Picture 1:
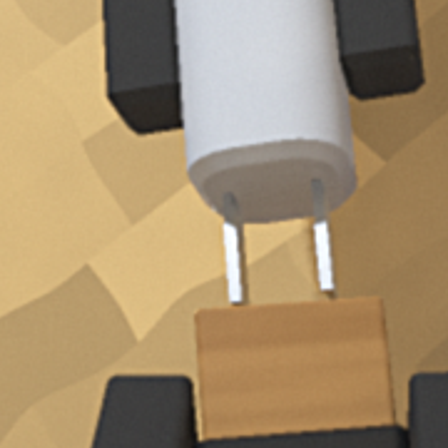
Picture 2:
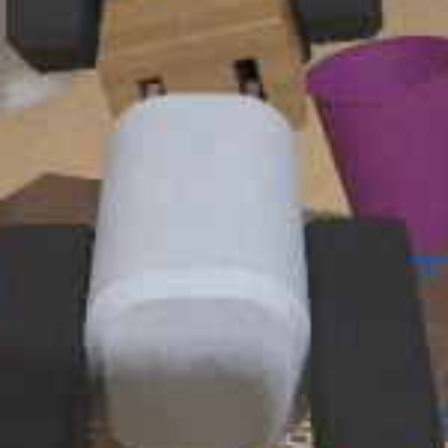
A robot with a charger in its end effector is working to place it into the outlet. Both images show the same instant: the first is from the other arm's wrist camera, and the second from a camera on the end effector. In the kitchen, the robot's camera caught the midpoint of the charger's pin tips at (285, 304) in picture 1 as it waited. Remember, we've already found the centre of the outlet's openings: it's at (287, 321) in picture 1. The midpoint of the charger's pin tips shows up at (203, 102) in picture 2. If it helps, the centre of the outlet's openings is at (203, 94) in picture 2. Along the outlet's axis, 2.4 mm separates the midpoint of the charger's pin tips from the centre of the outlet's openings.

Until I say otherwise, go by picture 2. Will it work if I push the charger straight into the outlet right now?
No. Roll the charger 12° anticlockwise, as seen from its tail end. Then push it straight in.
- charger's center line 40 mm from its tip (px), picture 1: (262, 46)
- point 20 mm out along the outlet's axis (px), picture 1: (276, 187)
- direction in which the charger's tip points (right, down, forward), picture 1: [0.09, 0.96, -0.26]
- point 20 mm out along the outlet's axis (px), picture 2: (201, 182)
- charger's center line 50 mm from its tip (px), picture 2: (199, 362)
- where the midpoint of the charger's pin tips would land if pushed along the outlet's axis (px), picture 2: (203, 92)
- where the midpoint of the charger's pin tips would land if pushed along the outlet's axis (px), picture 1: (286, 320)
